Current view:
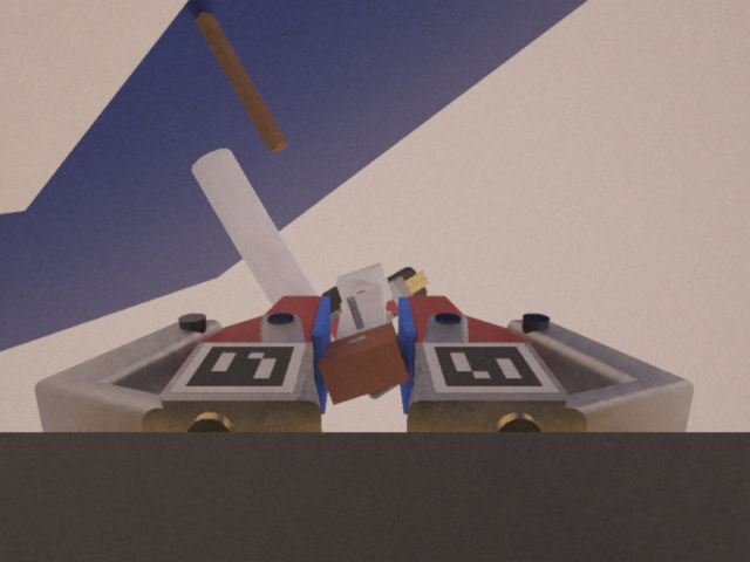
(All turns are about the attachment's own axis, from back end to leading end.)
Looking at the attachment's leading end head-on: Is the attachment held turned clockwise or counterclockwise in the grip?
clockwise
